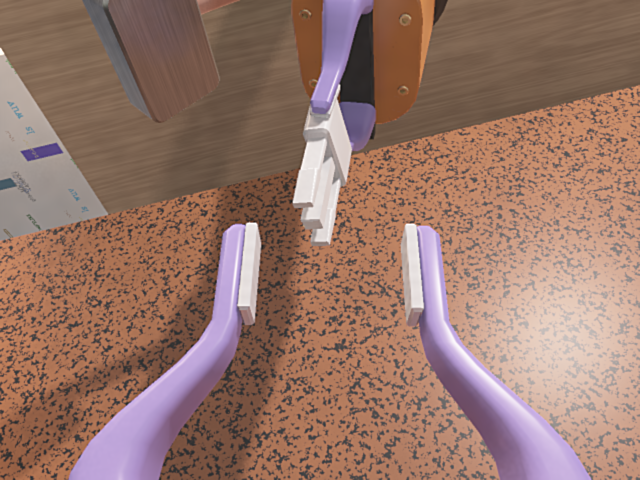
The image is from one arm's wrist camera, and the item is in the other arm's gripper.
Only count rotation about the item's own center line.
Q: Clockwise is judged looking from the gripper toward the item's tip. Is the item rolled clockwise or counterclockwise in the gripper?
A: Clockwise

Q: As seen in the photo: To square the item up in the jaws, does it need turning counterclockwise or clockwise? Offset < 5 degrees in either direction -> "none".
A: Clockwise

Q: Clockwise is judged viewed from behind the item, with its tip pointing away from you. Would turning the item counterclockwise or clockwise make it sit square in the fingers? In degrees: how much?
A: Counterclockwise, 10 degrees

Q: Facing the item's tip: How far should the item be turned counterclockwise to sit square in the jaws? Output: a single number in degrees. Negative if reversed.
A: -10

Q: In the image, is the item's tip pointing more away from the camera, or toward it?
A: Toward
